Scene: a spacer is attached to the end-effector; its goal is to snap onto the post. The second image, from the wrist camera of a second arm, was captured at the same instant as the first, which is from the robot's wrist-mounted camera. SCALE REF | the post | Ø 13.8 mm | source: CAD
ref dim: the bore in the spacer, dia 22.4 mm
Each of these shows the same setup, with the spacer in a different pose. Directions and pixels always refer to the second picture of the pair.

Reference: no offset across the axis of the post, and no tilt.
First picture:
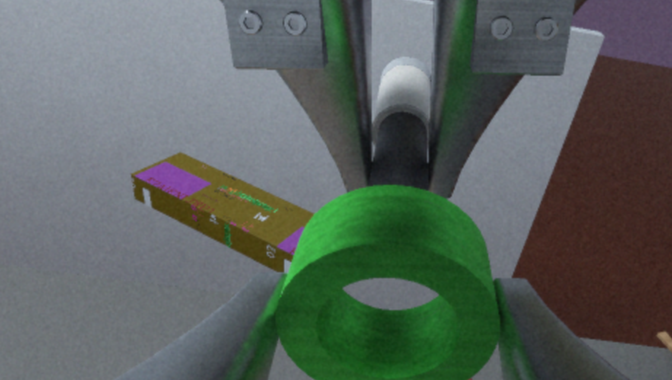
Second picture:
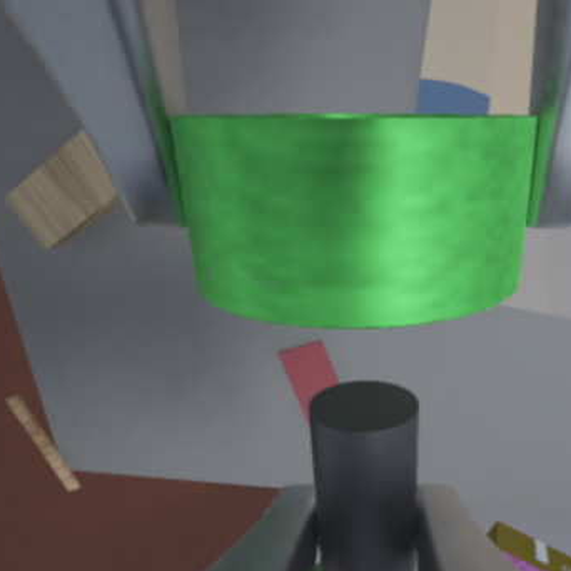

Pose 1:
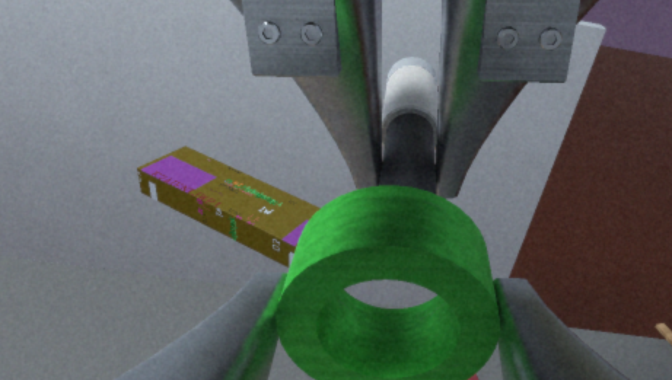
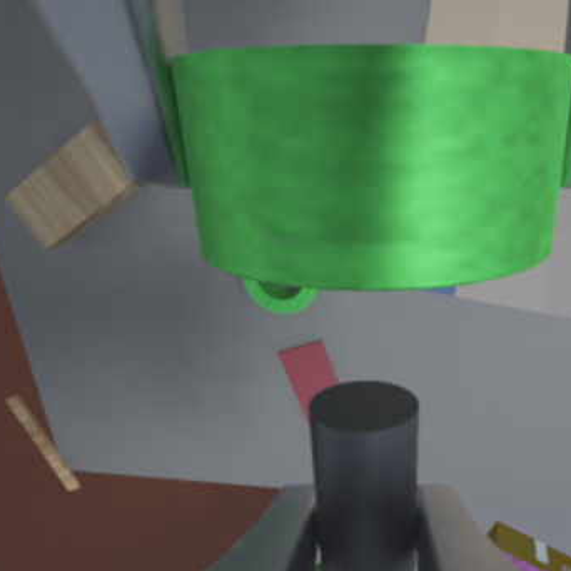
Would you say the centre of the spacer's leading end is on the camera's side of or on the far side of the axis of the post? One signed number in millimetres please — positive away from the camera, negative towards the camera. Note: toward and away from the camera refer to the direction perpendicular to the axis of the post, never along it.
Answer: -3.3
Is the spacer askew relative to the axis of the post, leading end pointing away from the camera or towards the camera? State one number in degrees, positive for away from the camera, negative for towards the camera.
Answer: 0

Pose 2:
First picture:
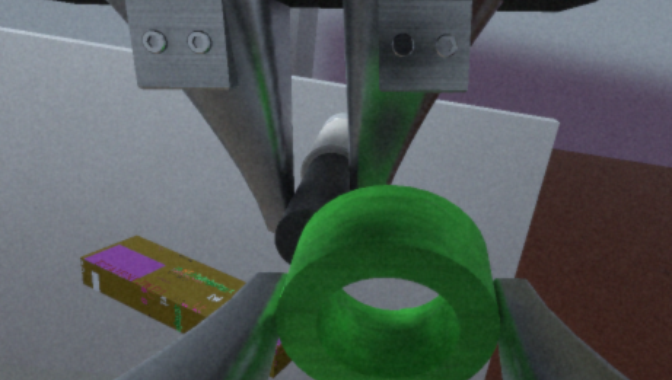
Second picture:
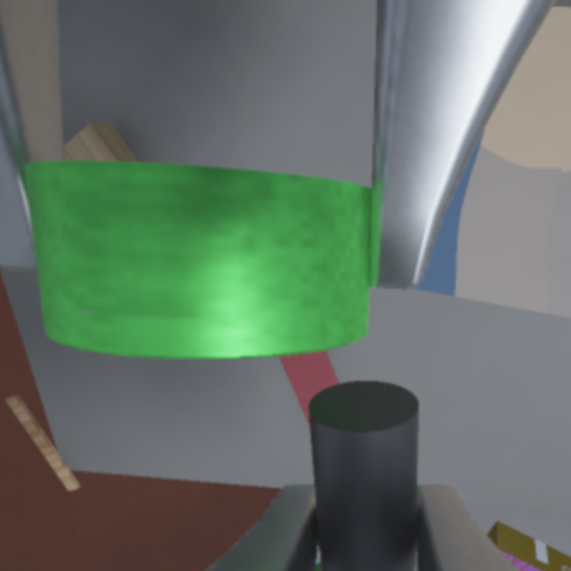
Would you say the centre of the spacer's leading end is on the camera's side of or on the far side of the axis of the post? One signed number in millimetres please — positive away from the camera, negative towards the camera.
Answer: 3.3
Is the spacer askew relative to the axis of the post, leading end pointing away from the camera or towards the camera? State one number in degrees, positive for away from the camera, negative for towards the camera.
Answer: -10

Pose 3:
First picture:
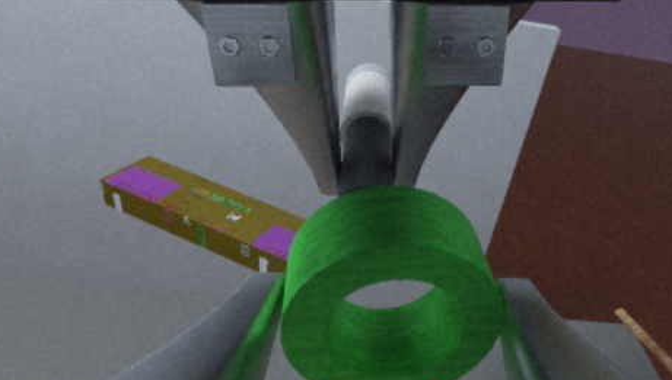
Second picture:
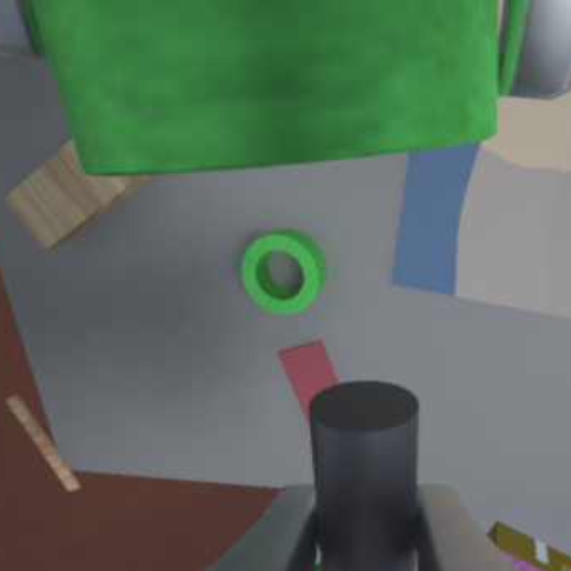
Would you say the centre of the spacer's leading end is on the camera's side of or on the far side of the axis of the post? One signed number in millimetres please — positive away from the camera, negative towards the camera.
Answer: -7.3
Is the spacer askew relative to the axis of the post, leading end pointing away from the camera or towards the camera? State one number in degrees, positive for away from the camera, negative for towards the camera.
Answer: -1

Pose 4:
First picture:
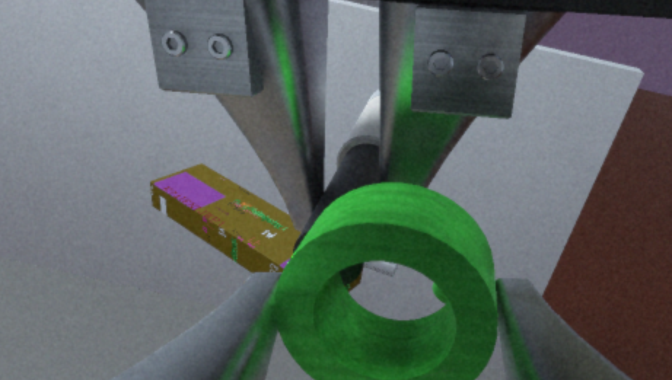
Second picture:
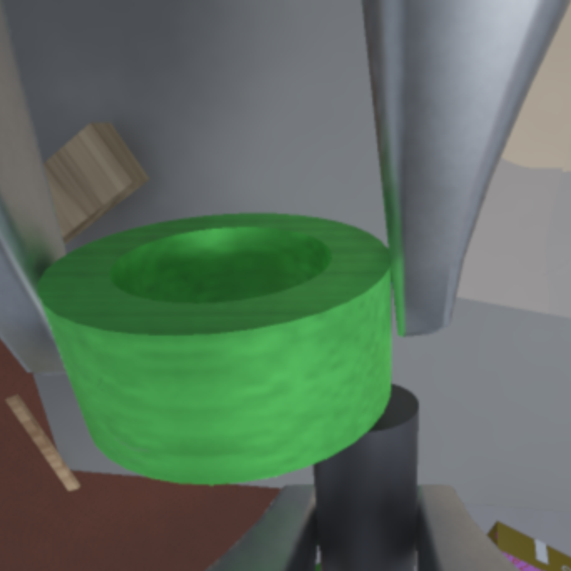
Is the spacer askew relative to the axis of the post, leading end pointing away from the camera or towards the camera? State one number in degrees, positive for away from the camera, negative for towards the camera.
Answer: 6
